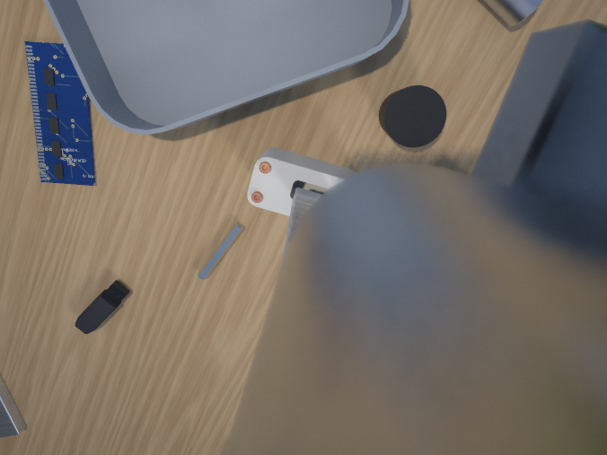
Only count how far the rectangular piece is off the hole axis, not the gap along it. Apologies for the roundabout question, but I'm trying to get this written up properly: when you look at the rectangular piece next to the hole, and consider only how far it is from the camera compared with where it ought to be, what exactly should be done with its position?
Move it closer to the camera
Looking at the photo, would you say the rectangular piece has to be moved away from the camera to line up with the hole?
No
